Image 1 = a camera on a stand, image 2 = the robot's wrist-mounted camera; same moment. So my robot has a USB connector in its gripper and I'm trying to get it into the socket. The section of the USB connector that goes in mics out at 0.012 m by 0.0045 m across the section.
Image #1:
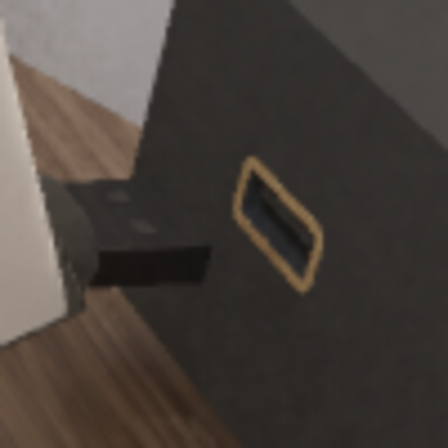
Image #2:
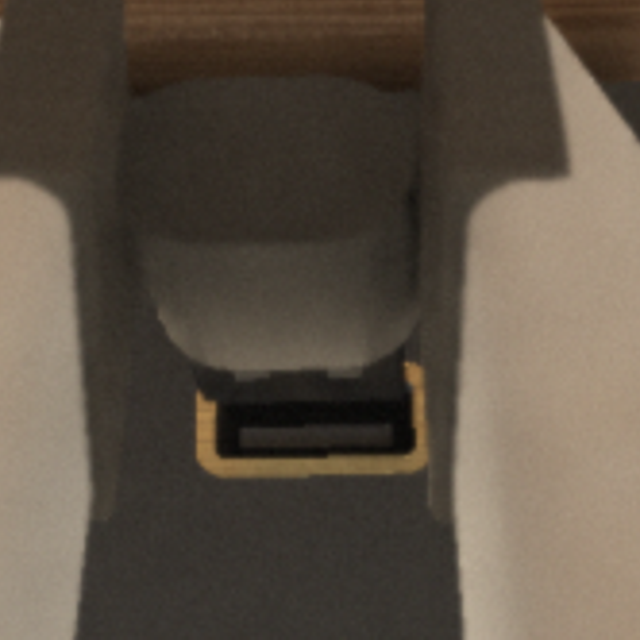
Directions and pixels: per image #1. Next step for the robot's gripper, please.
It's lined up and straight, so push it straight in.
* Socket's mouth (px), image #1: (277, 223)
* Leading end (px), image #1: (180, 229)
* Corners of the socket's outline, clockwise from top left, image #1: (251, 165), (317, 236), (303, 283), (239, 211)
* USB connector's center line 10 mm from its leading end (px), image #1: (83, 233)
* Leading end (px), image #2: (304, 367)
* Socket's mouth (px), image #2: (314, 419)
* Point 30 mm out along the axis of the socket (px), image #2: (278, 247)
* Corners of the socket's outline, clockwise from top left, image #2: (215, 383), (414, 379), (416, 455), (214, 459)
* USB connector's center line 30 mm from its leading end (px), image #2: (264, 166)
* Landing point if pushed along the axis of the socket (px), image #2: (314, 417)
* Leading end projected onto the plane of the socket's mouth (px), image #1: (276, 224)
